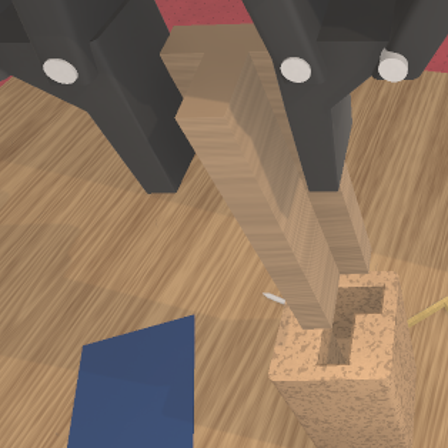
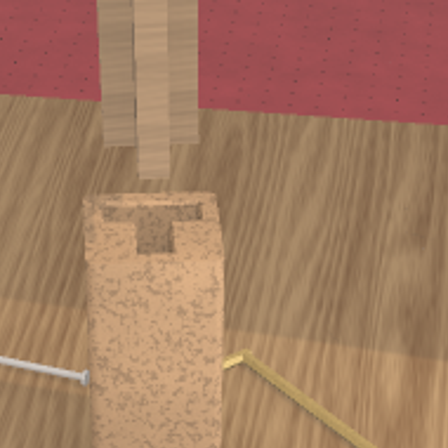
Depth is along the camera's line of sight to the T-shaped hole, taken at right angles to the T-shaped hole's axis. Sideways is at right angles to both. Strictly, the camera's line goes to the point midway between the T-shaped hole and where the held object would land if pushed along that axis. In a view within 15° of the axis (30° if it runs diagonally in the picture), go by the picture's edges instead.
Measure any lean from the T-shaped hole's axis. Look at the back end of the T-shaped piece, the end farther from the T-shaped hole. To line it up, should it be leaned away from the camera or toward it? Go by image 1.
Away

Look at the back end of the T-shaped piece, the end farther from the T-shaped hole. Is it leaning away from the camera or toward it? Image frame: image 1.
Toward it

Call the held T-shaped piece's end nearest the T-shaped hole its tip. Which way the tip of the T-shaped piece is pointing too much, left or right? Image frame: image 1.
It points too much to the right.

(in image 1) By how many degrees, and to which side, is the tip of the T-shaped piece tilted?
2° to the right
